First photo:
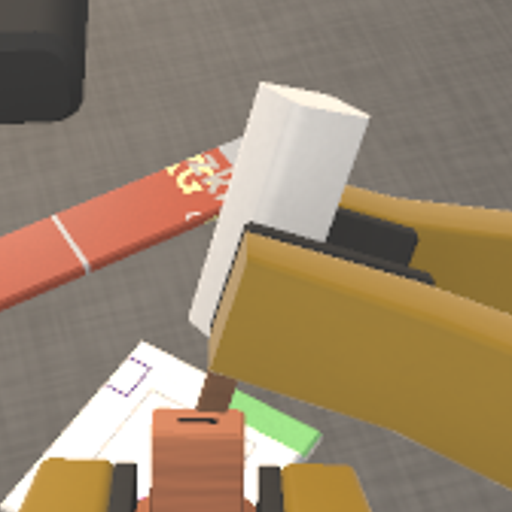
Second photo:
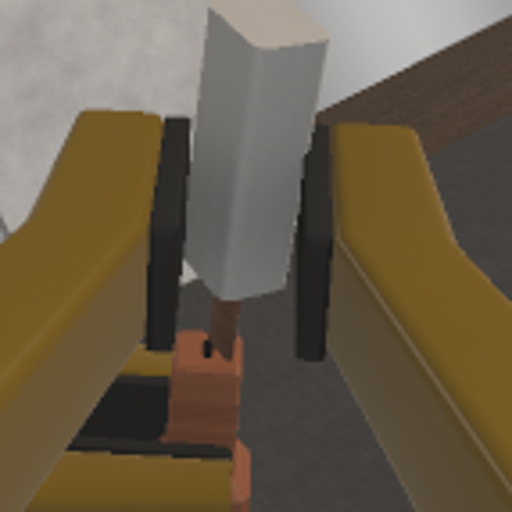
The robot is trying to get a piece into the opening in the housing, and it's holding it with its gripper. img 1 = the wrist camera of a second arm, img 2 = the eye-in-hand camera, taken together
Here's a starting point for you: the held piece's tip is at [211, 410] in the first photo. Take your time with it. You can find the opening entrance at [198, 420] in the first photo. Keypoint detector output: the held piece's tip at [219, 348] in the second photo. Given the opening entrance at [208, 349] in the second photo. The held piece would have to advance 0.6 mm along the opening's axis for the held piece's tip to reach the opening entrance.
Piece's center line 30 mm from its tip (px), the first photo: [308, 119]
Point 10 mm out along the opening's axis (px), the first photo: [200, 325]
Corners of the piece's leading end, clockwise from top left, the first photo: [193, 408], [224, 409], [228, 413], [197, 412]
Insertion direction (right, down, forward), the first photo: [-0.01, 0.94, 0.35]
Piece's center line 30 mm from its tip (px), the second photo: [265, 40]
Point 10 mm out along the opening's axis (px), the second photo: [216, 237]
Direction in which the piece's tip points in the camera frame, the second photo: [-0.12, 0.93, 0.35]
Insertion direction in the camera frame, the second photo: [-0.07, 0.99, 0.08]
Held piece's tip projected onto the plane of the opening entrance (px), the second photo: [219, 355]
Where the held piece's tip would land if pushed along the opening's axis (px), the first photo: [211, 416]
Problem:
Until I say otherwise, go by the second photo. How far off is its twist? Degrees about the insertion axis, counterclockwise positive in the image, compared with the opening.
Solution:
+32
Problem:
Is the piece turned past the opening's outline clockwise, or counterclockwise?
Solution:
counterclockwise
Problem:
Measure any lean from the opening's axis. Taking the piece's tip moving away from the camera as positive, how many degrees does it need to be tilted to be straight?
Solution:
-16°
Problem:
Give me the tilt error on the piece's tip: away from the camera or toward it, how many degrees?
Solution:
Away from the camera, 16°
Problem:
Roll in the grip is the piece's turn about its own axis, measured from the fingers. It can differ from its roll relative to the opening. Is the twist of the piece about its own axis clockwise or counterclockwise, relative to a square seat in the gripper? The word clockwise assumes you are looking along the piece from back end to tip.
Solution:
Counterclockwise
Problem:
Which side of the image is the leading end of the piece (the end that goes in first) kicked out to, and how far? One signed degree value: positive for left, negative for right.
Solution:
4°
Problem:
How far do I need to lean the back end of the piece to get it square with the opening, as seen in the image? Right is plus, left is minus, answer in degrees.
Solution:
-4°
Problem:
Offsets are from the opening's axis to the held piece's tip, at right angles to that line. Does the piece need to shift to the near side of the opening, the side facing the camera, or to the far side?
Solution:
far
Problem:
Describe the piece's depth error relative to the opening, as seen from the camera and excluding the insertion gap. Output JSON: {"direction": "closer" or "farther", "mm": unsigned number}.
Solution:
{"direction": "closer", "mm": 1.2}
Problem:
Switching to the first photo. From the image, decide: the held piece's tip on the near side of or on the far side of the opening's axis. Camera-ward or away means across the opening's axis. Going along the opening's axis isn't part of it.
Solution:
Far side
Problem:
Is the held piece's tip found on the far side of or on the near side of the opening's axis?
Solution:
Far side
